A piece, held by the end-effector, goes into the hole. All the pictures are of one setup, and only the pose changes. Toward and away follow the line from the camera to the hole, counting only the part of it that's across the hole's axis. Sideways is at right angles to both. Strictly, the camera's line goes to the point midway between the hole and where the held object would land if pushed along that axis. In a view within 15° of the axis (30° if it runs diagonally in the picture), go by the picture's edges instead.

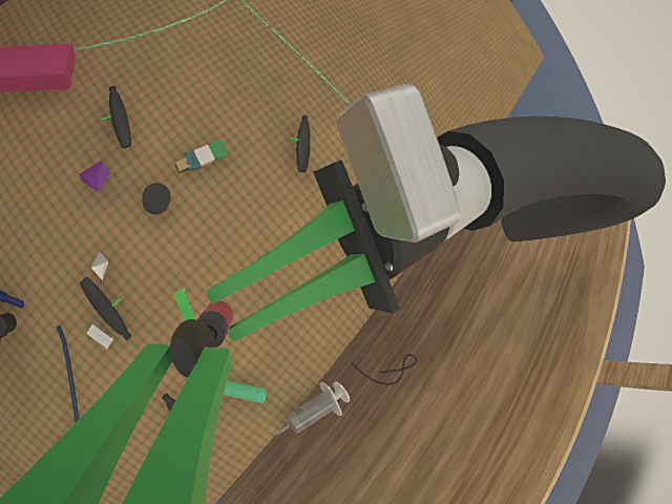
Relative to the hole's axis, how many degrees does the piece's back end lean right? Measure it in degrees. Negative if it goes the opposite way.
10

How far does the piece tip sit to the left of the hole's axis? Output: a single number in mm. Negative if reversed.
0.0

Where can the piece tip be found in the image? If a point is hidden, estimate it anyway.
(207, 335)

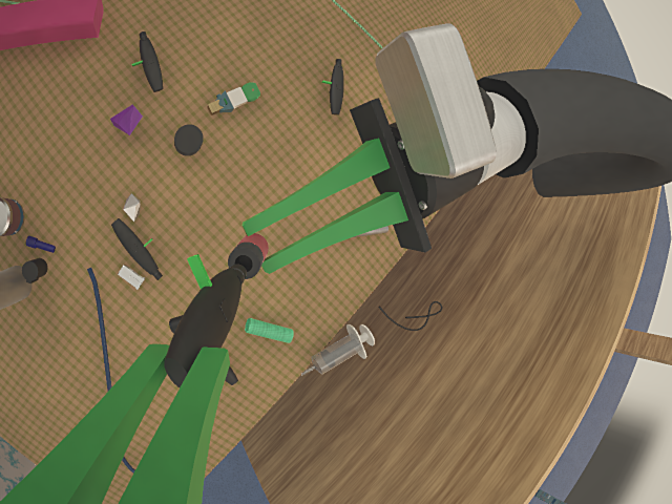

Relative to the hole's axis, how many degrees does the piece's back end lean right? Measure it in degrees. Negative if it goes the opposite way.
0

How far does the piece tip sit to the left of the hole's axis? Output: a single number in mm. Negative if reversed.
0.0

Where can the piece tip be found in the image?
(238, 272)

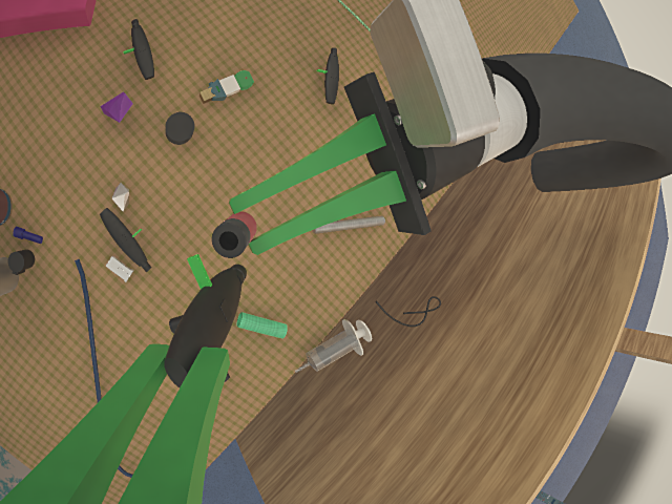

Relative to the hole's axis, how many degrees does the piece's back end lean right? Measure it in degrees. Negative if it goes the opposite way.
-1

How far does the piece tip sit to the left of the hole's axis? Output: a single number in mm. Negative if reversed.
-3.1

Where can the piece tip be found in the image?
(238, 272)

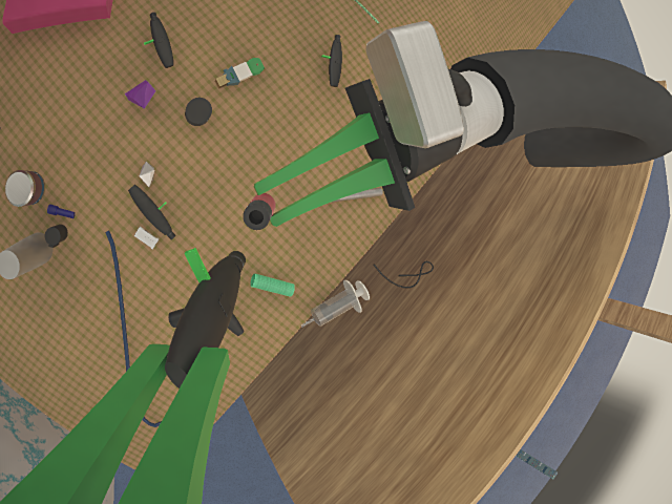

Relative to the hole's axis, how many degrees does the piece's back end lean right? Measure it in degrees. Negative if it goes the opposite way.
0

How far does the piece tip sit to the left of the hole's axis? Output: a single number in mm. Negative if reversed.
-1.6

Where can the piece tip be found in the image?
(237, 259)

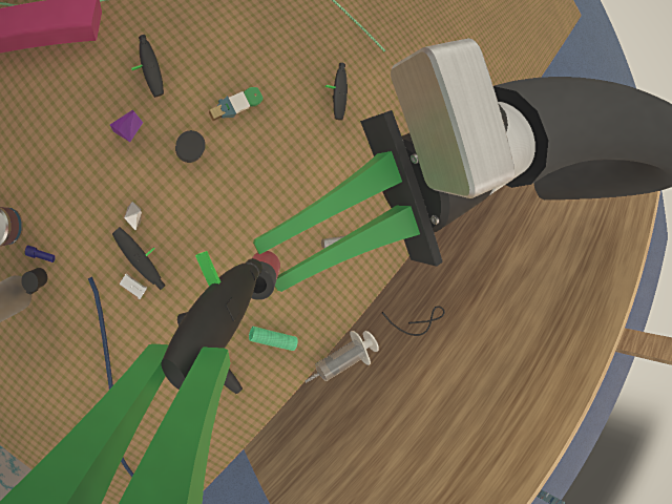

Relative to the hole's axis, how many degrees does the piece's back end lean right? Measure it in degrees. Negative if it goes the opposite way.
-5

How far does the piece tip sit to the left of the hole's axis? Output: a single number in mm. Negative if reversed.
4.1

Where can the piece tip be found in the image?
(253, 266)

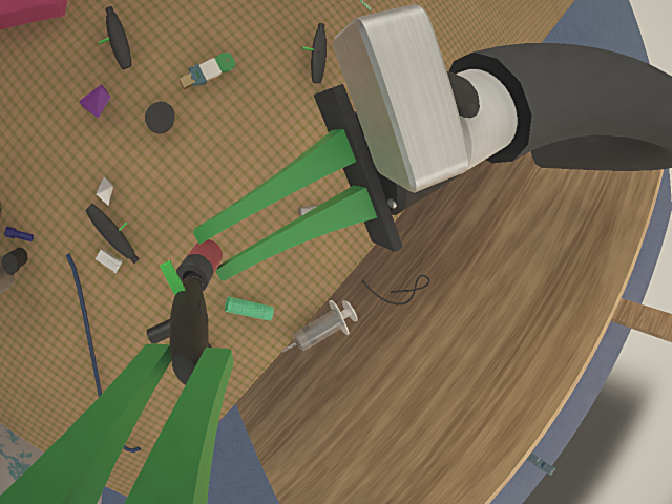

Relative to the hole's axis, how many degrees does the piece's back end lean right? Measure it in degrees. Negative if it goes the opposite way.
8

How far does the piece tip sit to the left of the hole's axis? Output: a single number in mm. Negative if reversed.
-1.4

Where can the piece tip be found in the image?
(194, 281)

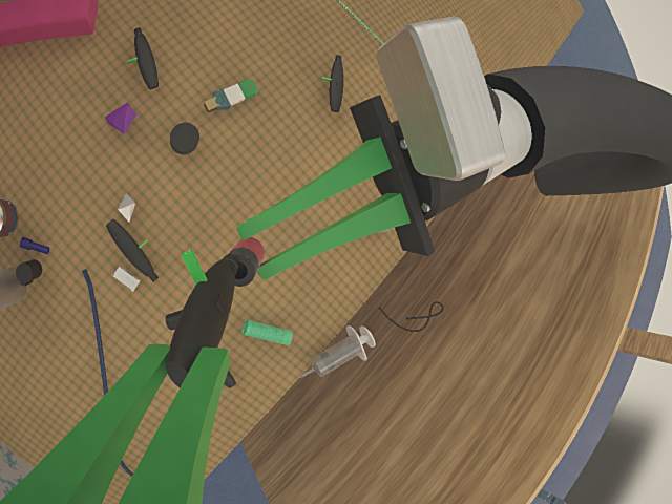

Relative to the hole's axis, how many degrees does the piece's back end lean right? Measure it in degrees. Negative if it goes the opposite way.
3

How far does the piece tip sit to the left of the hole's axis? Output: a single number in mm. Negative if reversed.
1.9

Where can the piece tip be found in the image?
(230, 262)

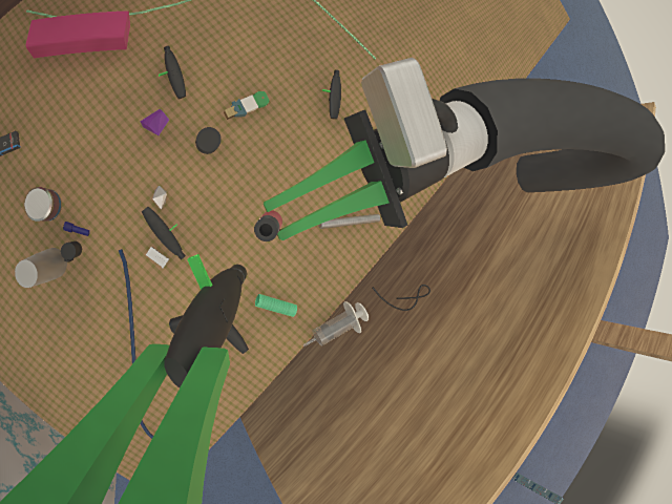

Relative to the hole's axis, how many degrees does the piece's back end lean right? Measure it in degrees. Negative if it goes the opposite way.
0

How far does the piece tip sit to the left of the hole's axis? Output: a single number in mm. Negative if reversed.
0.1

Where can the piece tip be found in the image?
(238, 272)
